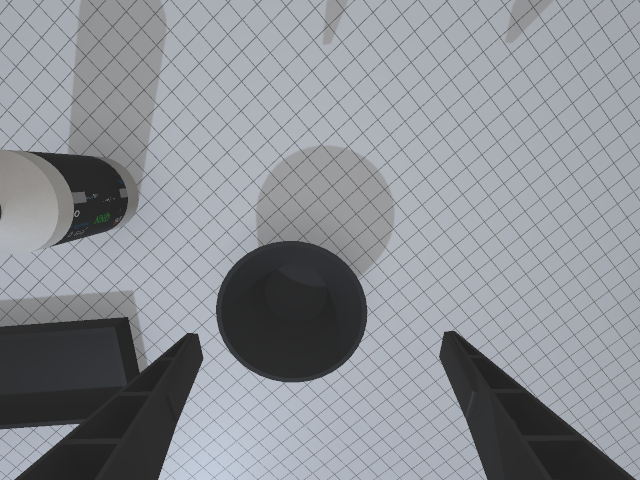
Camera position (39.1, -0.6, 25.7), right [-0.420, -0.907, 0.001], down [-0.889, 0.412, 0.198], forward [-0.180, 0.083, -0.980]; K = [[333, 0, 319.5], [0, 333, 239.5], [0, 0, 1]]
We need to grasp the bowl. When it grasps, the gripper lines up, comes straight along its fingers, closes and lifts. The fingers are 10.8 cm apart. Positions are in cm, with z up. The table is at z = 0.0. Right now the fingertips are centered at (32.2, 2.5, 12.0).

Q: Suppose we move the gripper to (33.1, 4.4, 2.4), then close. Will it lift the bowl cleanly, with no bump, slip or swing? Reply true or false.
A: true

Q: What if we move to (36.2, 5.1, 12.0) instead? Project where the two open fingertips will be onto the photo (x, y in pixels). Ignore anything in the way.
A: (103, 292) and (351, 290)

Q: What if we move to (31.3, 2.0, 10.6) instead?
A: (228, 342) and (446, 340)

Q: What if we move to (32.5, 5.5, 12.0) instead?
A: (140, 366) and (377, 364)

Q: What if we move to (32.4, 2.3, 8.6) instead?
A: (225, 309) and (422, 308)

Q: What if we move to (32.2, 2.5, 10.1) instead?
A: (214, 327) and (427, 325)

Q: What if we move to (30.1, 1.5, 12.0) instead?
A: (241, 375) and (477, 373)

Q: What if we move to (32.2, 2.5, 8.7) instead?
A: (222, 315) and (419, 314)

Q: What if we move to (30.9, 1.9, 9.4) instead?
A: (239, 337) and (442, 336)
